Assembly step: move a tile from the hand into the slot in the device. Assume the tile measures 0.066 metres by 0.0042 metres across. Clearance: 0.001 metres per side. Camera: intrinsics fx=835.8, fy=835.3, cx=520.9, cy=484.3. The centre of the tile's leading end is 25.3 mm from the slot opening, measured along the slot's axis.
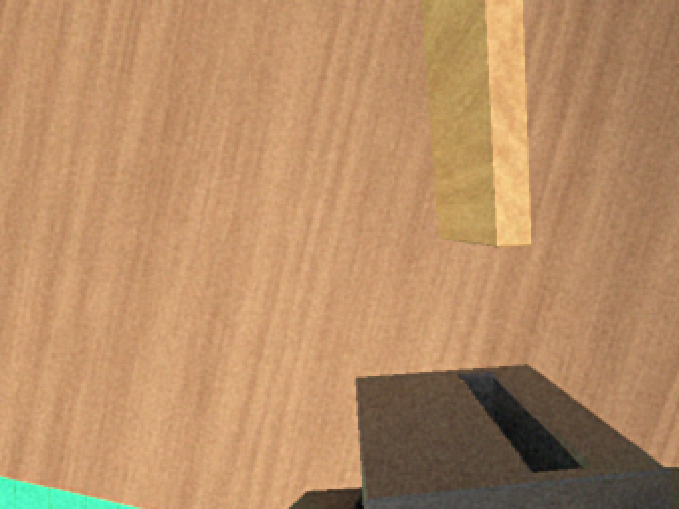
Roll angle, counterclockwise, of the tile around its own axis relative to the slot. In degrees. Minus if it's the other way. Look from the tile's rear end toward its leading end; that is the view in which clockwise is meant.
0

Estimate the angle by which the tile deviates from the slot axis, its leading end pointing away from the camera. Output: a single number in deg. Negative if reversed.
0

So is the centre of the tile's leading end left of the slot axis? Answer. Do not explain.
Yes

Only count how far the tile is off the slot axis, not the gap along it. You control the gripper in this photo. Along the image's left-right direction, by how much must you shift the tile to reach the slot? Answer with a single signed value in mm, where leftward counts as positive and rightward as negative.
-4.0 mm

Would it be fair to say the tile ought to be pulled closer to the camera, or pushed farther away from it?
pulled

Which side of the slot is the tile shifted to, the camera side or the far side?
The far side, 7.4 mm.

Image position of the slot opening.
(508, 409)

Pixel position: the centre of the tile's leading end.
(474, 241)

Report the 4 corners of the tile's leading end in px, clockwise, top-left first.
(438, 239), (460, 238), (531, 246), (497, 247)

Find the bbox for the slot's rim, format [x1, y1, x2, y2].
[460, 372, 586, 470]

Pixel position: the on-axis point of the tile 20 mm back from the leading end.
(466, 102)

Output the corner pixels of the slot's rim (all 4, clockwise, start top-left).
(460, 374), (492, 372), (586, 465), (535, 470)

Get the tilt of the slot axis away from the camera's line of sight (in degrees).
77

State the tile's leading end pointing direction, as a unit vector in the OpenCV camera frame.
[0.04, 0.95, 0.30]

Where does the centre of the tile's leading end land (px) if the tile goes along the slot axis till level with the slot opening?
(483, 400)

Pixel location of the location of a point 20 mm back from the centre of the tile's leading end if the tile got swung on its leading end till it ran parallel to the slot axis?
(466, 102)

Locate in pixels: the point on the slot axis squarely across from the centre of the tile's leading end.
(500, 241)
